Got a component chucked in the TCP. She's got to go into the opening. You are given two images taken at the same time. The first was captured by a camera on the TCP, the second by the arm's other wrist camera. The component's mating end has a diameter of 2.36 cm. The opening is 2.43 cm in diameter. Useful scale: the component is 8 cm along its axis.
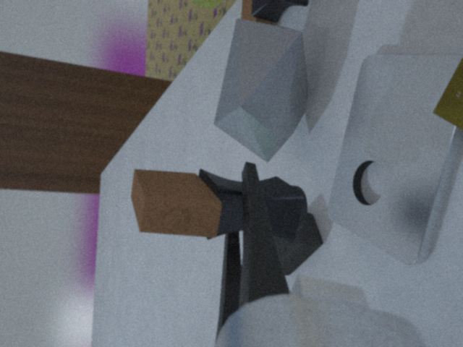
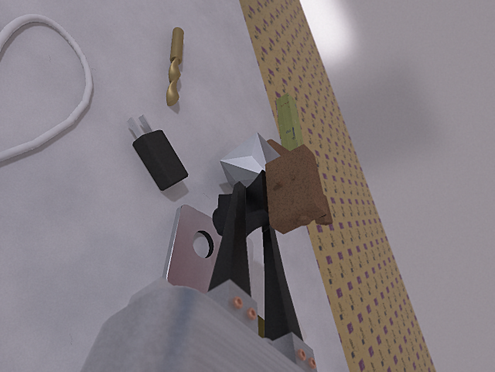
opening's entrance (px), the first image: (368, 182)
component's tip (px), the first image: (296, 208)
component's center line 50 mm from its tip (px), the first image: (201, 201)
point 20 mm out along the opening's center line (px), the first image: (338, 180)
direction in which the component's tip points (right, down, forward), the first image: [0.94, 0.09, 0.33]
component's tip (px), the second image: (223, 222)
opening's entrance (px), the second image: (203, 244)
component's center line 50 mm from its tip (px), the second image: (275, 196)
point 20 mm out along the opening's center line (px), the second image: (219, 238)
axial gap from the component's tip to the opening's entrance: 40.6 mm
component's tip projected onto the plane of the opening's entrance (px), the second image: (188, 235)
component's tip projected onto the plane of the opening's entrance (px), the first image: (358, 212)
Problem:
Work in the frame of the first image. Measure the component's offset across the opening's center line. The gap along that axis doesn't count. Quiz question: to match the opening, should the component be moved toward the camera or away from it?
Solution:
Toward it
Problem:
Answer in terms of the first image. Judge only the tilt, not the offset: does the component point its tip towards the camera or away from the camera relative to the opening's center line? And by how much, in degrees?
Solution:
towards, 5°
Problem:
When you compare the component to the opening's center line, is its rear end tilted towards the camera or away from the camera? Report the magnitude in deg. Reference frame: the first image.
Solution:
away, 5°
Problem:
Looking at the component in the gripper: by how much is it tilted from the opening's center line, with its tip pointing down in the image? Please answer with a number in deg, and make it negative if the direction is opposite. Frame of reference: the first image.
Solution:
1
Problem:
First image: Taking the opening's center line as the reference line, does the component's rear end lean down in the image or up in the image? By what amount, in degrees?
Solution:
up, 1°
